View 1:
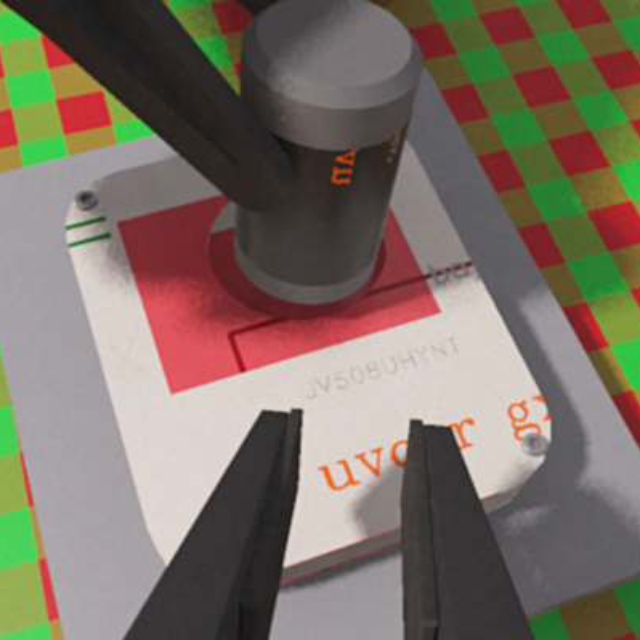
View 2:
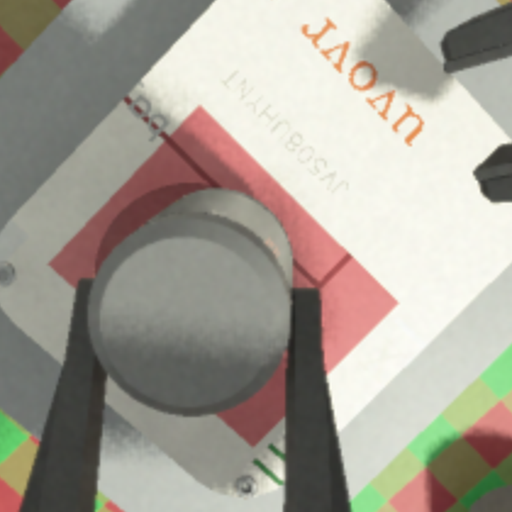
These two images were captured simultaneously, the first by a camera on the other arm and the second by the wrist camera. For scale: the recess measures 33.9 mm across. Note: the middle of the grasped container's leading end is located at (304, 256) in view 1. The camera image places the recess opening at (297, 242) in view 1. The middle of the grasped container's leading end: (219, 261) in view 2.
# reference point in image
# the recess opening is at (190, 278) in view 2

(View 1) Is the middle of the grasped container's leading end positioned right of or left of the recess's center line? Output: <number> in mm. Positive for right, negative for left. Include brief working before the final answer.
Leading end at (304, 256), recess at (297, 242)
Gap along the axis ≈ 4.2 mm
Pushed straight in, it lands at (304, 269)
Its miss has a component of 7.2 px right
Scale that way ≈ 5.35 px/mm
Offset = 7.2 / 5.35 = 1.3 mm
So: 1.3
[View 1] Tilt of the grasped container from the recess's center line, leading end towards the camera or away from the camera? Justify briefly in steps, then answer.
If it were straight, the grasped container would be seen about 34° from end-on
It's seen about 43° from end-on
Its back end leans 43 - 34 = 9° away from the camera, so its leading end points towards the camera
So: towards
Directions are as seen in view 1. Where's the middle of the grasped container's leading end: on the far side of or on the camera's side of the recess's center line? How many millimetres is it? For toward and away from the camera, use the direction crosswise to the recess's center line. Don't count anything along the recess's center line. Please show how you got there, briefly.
Leading end at (304, 256), recess at (297, 242)
Gap along the axis ≈ 4.2 mm
Pushed straight in, it lands at (304, 269)
Its miss has a component of 26.8 px towards the camera
Scale that way ≈ 4.45 px/mm
Offset = 26.8 / 4.45 = 6.0 mm
So: camera's side, 6.0 mm
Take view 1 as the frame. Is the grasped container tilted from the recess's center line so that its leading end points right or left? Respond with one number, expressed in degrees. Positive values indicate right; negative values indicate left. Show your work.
Leading end at (304, 256)
30 mm back along its center line: (323, 121)
If it were straight, that would be at (308, 141)
The difference has a component of 14.7 px right
At about 6.68 px/mm, that's 14.7 / 6.68 = 2.2 mm
Its back end leans asin(2.2 / 30) = 4° that way, so its leading end points left
So: -4
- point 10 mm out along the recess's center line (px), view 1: (298, 209)
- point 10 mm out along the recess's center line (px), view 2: (192, 290)
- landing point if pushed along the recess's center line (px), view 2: (217, 257)
